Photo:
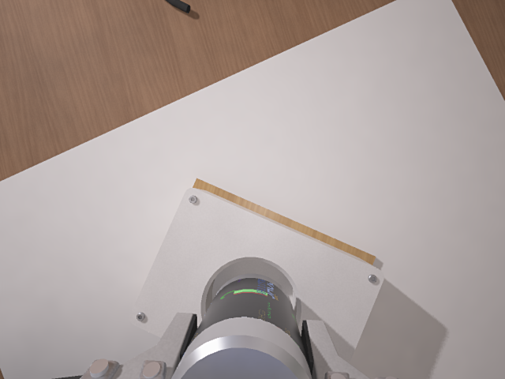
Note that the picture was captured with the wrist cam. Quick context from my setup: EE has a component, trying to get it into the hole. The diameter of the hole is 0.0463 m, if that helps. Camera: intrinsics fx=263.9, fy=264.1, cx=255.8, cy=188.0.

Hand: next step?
It's lined up and straight, so guide it straight in.

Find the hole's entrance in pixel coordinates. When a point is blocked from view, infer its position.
(250, 307)

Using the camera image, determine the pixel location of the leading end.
(252, 314)

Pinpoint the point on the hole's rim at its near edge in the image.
(255, 261)

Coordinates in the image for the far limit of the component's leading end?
(248, 352)

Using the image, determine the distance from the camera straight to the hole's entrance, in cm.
14.4 cm

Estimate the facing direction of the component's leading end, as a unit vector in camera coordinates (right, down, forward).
[0.03, 0.05, 1.00]

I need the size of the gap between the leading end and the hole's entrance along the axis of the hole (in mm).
5.3

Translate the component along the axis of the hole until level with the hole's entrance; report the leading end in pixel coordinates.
(252, 309)
